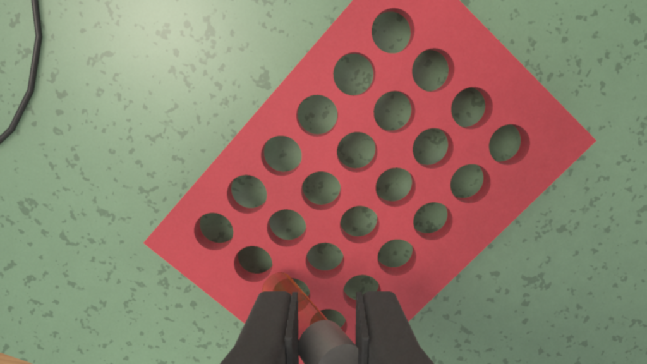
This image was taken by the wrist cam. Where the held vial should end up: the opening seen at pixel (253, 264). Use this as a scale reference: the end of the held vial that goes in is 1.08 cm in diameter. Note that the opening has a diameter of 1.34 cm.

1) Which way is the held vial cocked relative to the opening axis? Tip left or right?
left
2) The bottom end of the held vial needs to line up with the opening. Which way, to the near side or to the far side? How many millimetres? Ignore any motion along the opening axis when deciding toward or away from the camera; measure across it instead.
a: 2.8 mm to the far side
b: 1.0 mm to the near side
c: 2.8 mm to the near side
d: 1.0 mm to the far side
c
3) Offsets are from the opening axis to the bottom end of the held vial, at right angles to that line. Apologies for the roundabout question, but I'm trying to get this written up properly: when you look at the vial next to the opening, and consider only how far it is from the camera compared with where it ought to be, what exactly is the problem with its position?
It's too far from the camera
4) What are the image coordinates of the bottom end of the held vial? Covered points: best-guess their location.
(277,286)
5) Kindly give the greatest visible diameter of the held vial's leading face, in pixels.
30
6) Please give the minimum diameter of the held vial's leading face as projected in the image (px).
25
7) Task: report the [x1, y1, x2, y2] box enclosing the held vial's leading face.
[263, 272, 290, 299]
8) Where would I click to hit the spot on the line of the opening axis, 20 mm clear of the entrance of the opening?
(242,289)
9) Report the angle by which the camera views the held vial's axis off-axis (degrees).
31.2
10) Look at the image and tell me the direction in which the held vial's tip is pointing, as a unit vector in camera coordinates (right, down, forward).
[-0.41, -0.22, 0.88]
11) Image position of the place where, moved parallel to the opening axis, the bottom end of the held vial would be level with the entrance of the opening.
(278,279)
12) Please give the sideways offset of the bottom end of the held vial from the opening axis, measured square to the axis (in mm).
10.4
